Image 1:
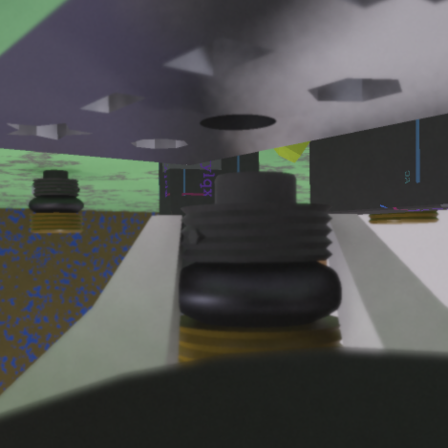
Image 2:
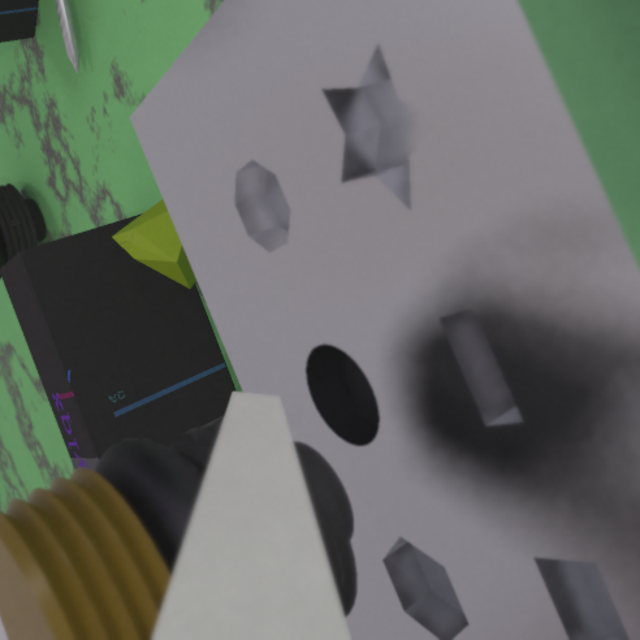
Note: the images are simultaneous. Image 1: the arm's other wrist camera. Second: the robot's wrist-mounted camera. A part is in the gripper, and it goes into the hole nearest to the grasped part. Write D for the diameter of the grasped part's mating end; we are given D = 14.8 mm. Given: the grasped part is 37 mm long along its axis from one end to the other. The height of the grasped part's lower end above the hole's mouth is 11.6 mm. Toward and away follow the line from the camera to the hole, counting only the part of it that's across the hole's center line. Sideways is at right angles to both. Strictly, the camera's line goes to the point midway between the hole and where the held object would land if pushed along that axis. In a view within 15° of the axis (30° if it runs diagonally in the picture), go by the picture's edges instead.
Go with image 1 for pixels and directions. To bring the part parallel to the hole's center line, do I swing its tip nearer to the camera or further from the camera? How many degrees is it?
0°
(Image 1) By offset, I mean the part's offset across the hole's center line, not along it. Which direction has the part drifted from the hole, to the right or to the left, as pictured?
It has drifted to the right.
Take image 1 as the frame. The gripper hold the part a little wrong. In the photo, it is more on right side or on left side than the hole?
Right side
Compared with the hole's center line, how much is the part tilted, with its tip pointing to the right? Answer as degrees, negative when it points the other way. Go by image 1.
0
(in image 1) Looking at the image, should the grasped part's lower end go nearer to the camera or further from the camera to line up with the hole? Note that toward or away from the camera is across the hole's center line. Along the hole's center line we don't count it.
further
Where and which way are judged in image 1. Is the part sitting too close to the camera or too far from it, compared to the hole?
Too close
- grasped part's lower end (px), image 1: [255, 176]
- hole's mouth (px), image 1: [237, 122]
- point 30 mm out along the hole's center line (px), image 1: [239, 274]
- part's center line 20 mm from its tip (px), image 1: [256, 286]
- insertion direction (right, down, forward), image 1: [-0.01, -1.00, -0.02]
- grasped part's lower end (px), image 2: [315, 493]
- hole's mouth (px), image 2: [340, 395]
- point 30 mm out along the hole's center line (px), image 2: [153, 494]
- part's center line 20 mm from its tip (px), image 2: [181, 575]
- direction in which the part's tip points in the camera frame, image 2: [0.79, -0.29, 0.55]
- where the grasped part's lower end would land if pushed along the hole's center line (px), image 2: [381, 453]
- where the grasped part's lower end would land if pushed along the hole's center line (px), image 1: [254, 111]
